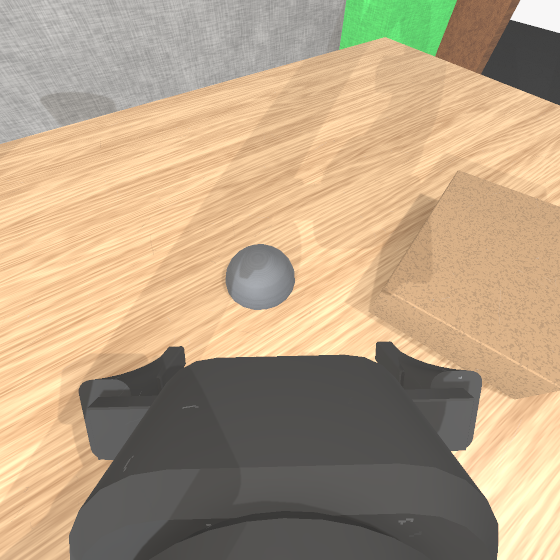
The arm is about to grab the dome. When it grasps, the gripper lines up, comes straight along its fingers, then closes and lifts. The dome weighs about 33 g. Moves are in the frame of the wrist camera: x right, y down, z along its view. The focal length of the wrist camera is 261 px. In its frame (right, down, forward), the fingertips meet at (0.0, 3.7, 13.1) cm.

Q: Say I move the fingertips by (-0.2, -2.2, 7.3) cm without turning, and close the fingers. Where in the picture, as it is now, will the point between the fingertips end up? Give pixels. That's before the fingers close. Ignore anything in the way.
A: (277, 298)

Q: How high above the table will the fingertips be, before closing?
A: 1.0 cm

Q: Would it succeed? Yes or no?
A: No
